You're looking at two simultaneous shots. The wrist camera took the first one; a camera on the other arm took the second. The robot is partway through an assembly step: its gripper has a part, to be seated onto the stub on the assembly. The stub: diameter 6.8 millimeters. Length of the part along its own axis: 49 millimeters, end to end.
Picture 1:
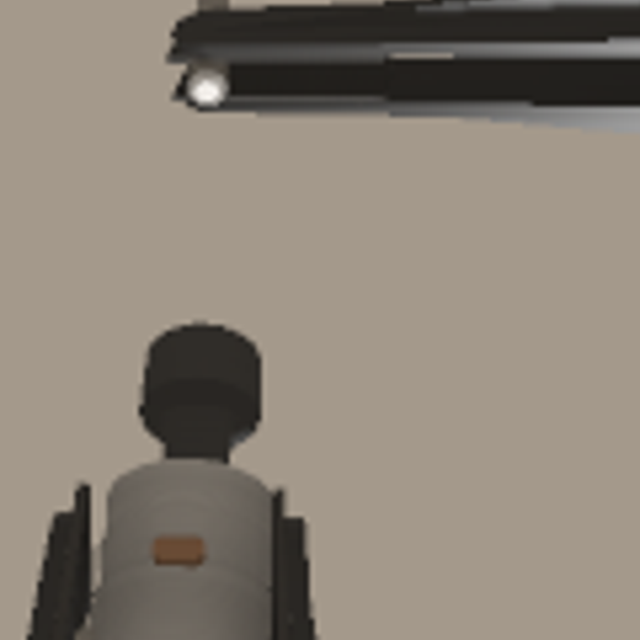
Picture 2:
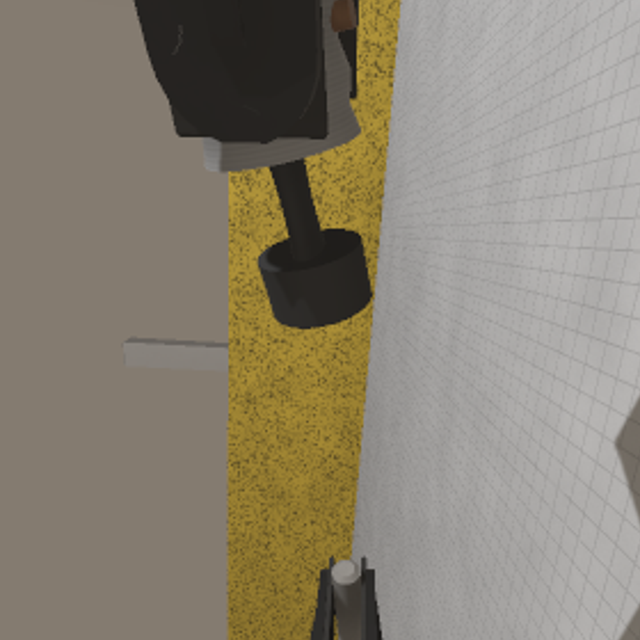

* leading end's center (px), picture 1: (204, 360)
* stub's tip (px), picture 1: (207, 91)
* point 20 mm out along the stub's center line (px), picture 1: (202, 150)
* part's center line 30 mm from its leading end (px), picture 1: (185, 583)
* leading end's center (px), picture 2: (323, 304)
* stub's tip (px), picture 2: (345, 568)
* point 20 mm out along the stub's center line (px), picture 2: (342, 514)
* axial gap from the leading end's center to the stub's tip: 70.4 mm
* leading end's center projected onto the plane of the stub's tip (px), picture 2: (343, 576)
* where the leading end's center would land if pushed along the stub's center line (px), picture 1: (219, 92)

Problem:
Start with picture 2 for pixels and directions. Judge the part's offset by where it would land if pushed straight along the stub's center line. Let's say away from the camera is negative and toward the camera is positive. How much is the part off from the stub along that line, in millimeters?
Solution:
+2.1 mm

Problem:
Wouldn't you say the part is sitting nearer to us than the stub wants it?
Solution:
Yes

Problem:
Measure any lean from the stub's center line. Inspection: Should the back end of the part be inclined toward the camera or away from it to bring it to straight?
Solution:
The back end should be inclined 3.8° toward the camera.

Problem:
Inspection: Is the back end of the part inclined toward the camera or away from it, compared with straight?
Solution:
The back end is inclined 3.8° away from the camera.

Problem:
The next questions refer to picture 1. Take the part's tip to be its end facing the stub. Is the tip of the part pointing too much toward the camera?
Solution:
Yes
